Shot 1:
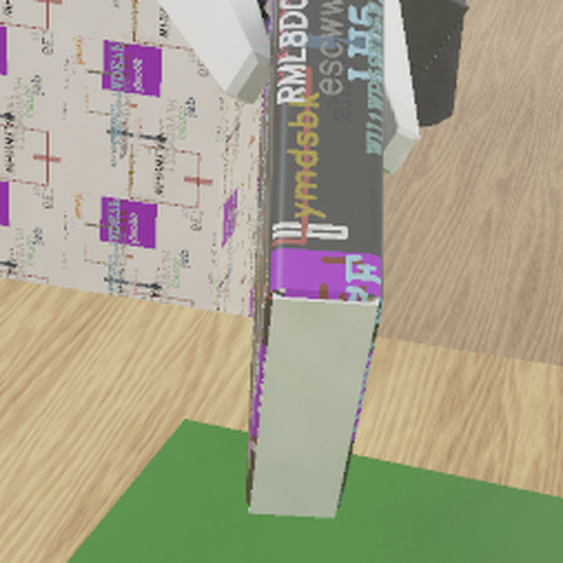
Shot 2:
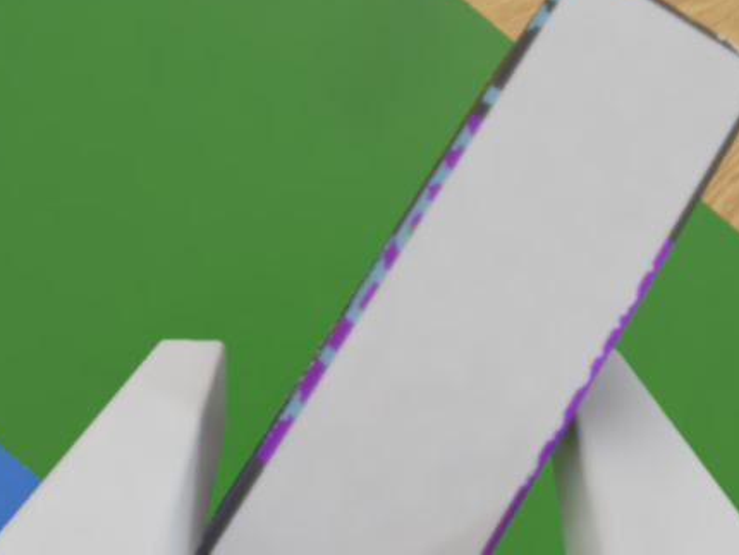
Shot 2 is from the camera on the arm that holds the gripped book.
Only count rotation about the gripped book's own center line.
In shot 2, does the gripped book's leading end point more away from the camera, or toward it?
away

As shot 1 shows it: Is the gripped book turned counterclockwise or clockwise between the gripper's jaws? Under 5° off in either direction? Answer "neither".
counterclockwise

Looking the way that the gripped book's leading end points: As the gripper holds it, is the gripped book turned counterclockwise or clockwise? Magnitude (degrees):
clockwise, 31.3°
